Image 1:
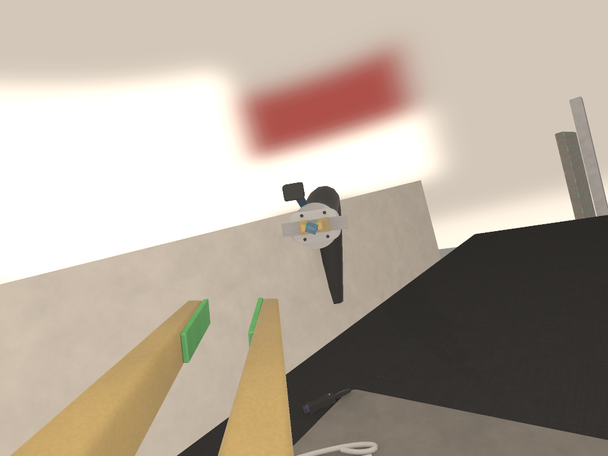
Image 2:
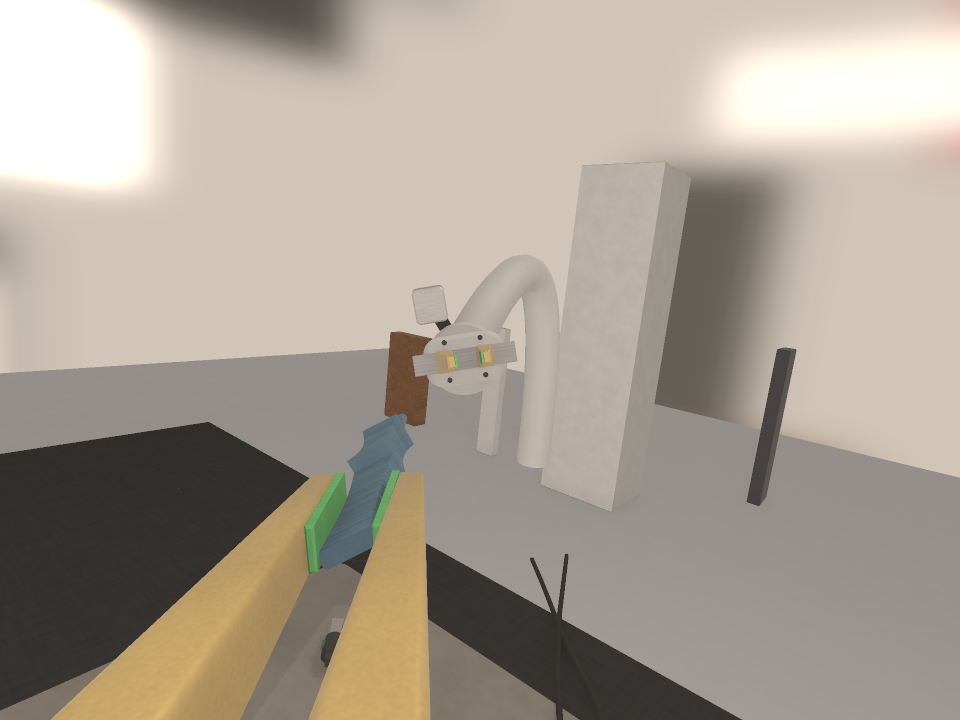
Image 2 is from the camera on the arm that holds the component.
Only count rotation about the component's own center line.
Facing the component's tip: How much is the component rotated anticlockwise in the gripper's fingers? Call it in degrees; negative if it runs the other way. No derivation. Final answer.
-26

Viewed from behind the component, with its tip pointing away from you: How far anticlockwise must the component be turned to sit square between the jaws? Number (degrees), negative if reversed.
-26
